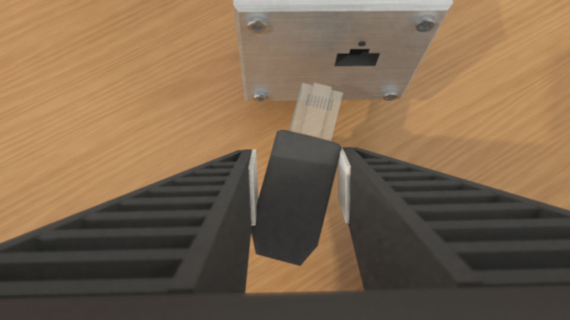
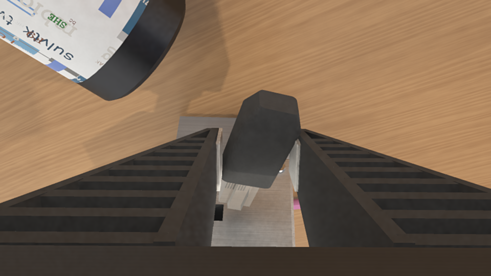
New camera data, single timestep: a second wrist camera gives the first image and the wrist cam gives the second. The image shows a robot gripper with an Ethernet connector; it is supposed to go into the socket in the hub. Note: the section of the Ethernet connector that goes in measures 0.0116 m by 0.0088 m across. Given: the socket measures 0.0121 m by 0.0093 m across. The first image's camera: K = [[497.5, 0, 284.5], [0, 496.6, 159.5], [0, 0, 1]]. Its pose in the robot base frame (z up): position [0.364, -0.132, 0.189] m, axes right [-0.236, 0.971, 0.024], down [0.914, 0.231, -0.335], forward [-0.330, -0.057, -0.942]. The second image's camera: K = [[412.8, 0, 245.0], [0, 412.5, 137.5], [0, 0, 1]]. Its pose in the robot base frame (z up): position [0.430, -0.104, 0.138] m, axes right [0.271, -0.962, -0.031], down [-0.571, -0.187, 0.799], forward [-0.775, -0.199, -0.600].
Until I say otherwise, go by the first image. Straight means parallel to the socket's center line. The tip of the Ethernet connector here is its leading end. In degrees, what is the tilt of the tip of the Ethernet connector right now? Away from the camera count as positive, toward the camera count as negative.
-5°
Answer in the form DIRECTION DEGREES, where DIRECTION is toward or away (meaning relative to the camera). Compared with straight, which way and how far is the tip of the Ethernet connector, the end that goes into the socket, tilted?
toward 5
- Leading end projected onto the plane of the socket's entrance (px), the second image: [234, 208]
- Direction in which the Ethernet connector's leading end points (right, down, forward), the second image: [-0.29, 0.67, 0.68]
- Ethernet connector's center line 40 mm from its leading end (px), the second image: [269, 121]
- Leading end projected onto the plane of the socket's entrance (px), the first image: [320, 63]
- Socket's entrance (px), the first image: [356, 59]
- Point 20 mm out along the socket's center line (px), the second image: [203, 185]
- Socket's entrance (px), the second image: [207, 212]
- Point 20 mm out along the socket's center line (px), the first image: [362, 124]
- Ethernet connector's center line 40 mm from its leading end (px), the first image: [286, 229]
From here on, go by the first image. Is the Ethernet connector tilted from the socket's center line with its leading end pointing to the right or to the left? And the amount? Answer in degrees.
Right, 17 deg
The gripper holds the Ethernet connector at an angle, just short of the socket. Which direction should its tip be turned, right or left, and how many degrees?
Left, 17 degrees
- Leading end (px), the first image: [322, 91]
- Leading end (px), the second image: [233, 197]
